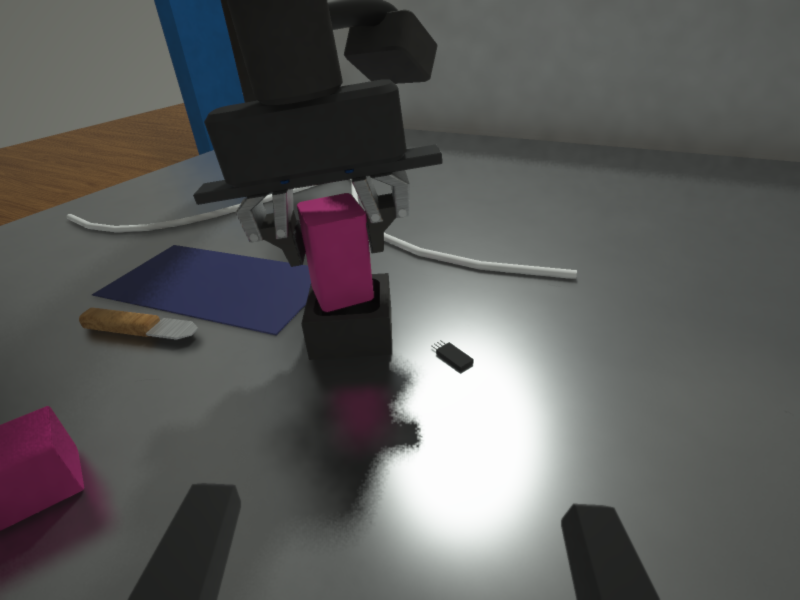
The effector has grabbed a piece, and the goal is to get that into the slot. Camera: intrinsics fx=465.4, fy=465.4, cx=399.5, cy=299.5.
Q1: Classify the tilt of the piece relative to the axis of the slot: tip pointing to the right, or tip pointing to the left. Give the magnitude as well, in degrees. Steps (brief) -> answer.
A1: Tip at [342, 291]
50 mm back along its center line: [332, 221]
If it were straight, that would be at [331, 219]
The difference has a component of 0.5 px to the right
At about 1.75 px/mm, that's 0.5 / 1.75 = 0.3 mm
Its top leans asin(0.3 / 50) = 0° that way
So: 0 degrees
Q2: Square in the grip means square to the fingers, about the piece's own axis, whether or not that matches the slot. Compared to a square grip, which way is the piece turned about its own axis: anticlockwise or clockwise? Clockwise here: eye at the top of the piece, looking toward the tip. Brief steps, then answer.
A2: Across its tip, its midline runs from [317, 298] to [366, 285]
Square in the fingers, that would run from [316, 293] to [367, 289]
So it's rolled about 17° anticlockwise
So: Anticlockwise
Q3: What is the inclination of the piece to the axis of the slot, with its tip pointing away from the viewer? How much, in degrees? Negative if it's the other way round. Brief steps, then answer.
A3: If it were straight, the piece would be seen about 58° from end-on
It's seen about 54° from end-on
Its top leans 58 - 54 = 4° toward the viewer, so its tip points away from the viewer
So: +4
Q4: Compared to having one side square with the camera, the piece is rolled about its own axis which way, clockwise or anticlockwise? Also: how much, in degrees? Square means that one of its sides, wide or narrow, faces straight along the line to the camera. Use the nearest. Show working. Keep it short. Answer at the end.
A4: Across its tip, its midline runs from [317, 298] to [366, 285]
Square to the camera, that would run from [316, 295] to [367, 288]
So it's rolled about 12° anticlockwise
So: 12 degrees anticlockwise
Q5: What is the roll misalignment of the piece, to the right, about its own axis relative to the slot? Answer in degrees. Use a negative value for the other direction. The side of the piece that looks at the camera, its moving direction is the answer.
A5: +20
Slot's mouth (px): [348, 296]
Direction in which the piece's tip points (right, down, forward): [0.04, 0.79, 0.61]
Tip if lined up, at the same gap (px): [347, 293]
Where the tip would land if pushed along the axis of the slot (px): [342, 294]
